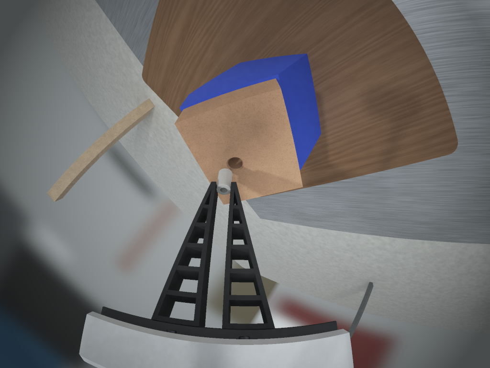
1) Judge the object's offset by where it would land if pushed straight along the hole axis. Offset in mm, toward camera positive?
-2 mm
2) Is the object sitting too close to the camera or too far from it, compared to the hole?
Too far
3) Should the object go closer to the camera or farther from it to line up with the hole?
Closer
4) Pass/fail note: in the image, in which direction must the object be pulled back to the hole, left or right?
Right
